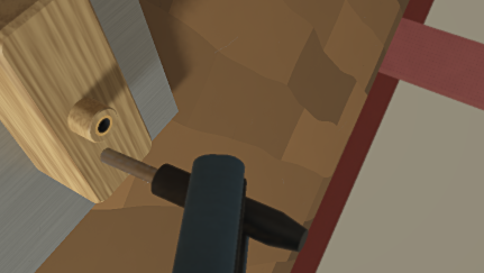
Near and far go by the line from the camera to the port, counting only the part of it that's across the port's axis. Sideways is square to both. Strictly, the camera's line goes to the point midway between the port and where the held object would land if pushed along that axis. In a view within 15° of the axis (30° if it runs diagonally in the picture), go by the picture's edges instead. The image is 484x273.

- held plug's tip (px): [104, 154]
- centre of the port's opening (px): [103, 125]
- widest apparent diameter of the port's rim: 17 px
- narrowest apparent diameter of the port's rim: 10 px
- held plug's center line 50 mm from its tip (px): [275, 228]
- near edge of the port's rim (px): [99, 122]
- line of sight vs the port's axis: 52°
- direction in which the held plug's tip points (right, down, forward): [-0.90, -0.31, 0.32]
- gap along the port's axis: 10 mm
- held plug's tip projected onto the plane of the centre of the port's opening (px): [77, 139]
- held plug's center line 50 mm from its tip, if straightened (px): [265, 242]
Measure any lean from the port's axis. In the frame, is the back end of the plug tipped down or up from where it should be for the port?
up
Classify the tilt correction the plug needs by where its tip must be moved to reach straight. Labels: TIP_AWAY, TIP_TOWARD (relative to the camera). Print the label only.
TIP_AWAY
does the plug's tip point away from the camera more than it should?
no
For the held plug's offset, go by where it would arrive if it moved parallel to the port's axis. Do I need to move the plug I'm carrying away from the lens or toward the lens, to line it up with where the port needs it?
I need to move it away from the lens.
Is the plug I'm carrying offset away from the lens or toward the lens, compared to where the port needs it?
It's offset toward the lens.
